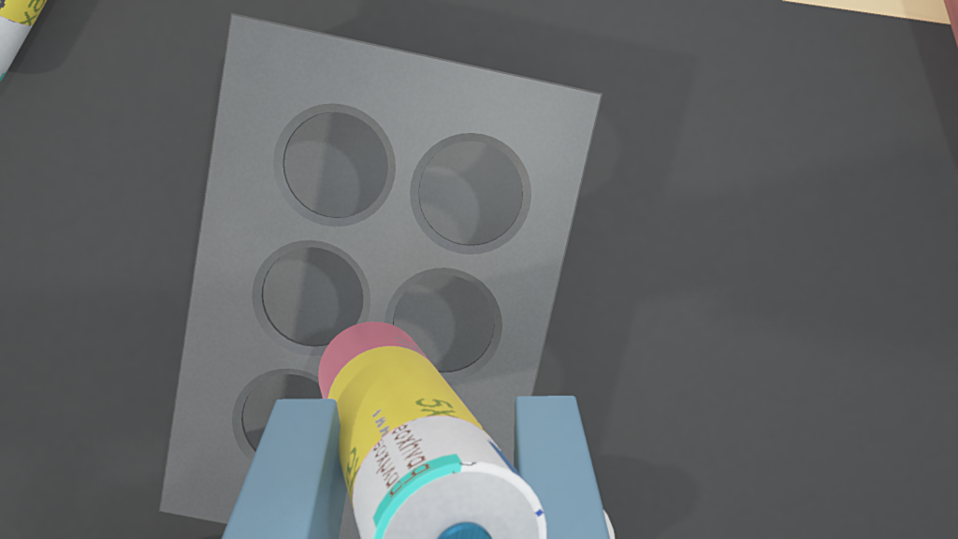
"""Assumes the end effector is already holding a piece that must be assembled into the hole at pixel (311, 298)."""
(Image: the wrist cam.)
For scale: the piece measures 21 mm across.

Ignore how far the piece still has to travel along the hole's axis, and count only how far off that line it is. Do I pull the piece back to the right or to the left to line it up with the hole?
left
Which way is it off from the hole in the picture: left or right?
Right
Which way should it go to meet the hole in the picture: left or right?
Left
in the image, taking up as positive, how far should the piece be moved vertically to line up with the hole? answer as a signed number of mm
+12.8 mm
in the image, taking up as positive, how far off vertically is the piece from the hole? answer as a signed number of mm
-12.8 mm
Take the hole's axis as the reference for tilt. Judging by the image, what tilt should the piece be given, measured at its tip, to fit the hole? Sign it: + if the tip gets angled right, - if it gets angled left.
17°
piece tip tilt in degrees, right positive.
-17
